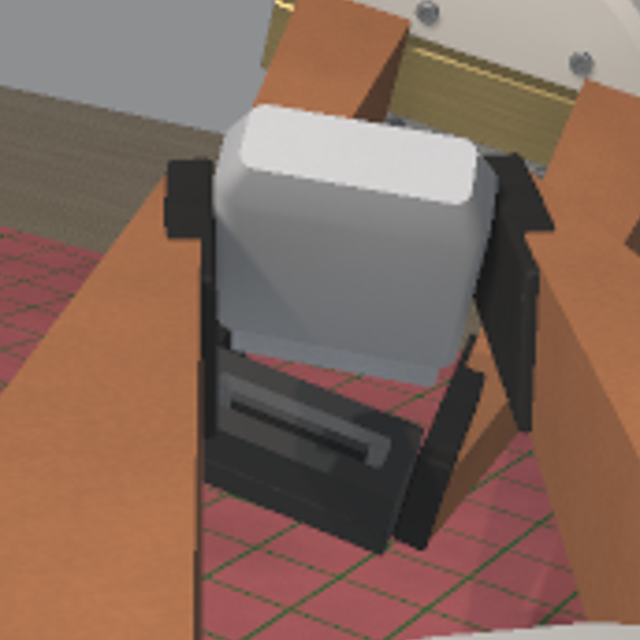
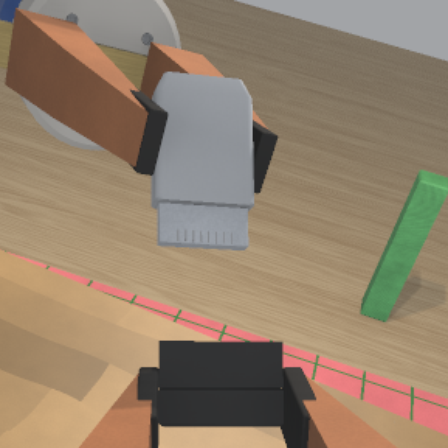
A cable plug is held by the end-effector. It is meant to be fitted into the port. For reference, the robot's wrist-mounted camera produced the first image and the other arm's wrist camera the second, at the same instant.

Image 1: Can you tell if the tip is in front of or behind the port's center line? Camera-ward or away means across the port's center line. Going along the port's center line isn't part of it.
in front
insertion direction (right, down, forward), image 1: [0.00, 0.55, 0.84]
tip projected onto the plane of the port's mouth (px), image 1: (324, 443)
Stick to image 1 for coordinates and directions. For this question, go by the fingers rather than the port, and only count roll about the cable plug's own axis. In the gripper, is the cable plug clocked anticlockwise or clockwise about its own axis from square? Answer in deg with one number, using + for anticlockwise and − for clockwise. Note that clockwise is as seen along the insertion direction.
-13
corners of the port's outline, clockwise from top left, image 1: (220, 371), (392, 439), (380, 469), (207, 399)
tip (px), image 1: (335, 353)
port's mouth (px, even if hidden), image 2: (219, 343)
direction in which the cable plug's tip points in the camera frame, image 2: [0.00, 0.99, -0.13]
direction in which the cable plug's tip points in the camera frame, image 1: [0.01, 0.51, 0.86]
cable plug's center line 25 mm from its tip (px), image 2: (202, 165)
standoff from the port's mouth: 2.92 cm
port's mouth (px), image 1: (299, 419)
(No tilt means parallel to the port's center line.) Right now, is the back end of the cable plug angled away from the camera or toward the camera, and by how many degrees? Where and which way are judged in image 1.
Toward the camera, 2 degrees
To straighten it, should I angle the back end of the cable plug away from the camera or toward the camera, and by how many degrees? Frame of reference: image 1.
Away from the camera, 2 degrees
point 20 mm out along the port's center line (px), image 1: (304, 359)
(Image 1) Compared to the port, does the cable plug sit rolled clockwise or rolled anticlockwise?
anticlockwise
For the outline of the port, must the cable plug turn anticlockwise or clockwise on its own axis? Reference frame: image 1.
clockwise
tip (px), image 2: (203, 246)
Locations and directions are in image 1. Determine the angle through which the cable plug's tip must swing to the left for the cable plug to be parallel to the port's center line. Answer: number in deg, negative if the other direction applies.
0
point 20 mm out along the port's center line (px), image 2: (219, 275)
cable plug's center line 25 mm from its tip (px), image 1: (345, 267)
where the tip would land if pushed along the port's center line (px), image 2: (203, 344)
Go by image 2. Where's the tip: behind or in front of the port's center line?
behind
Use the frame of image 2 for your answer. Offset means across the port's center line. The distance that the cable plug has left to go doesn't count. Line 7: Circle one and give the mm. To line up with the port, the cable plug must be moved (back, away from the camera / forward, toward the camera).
Forward, toward the camera, 1.8 mm
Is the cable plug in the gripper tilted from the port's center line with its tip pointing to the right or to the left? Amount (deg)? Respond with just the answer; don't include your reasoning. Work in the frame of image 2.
1° right
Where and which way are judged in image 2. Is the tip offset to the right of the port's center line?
no
